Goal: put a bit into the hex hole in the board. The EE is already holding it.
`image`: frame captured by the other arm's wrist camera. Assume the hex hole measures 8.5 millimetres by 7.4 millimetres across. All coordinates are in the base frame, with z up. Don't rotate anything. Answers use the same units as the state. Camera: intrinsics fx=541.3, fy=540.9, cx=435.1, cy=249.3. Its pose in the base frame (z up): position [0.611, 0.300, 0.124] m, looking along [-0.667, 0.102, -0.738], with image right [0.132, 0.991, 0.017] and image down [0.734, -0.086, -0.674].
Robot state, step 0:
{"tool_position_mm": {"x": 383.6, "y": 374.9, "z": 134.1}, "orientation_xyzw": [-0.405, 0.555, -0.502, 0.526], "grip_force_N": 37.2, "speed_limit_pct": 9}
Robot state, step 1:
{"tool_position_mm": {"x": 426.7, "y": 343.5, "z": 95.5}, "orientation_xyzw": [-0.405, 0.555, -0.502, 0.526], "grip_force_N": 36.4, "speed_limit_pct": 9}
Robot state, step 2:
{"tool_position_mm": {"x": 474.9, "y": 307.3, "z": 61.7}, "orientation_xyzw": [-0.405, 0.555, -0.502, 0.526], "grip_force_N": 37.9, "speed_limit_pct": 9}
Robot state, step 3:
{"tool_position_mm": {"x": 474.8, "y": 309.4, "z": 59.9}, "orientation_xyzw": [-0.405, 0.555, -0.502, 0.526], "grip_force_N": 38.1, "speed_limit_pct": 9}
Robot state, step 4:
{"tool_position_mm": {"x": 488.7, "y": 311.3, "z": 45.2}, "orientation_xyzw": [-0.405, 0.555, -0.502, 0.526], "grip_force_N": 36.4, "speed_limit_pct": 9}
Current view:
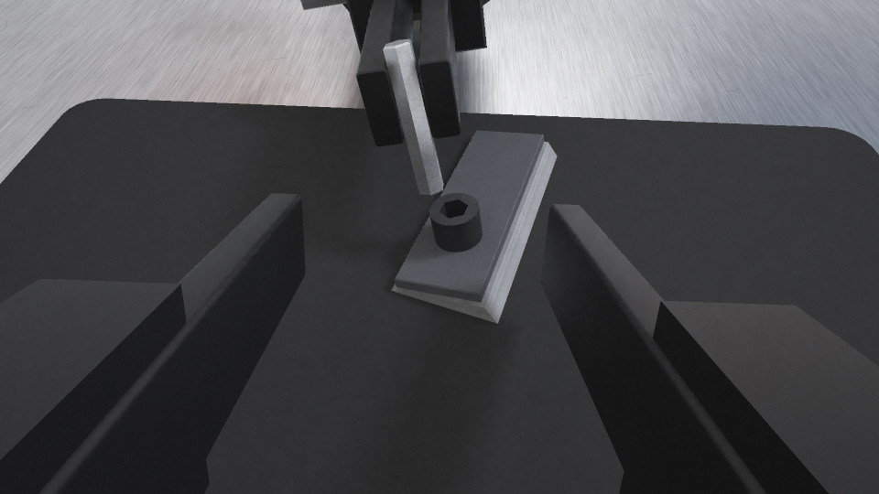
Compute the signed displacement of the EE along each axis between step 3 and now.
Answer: {"x": 13.9, "y": 1.9, "z": -14.7}
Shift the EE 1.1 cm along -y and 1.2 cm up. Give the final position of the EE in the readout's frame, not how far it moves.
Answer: {"x": 488.7, "y": 300.3, "z": 57.2}
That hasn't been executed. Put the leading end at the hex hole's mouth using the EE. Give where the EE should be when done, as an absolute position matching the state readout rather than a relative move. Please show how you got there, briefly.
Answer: Now at {"x": 488.7, "y": 311.3, "z": 45.2}
Move by {"x": 4.5, "y": 5.9, "z": -3.6}
x: 488.7 + 4.5 = 493.2
y: 311.3 + 5.9 = 317.2
z: 45.2 - 3.6 = 41.6
Answer: {"x": 493.2, "y": 317.2, "z": 41.6}
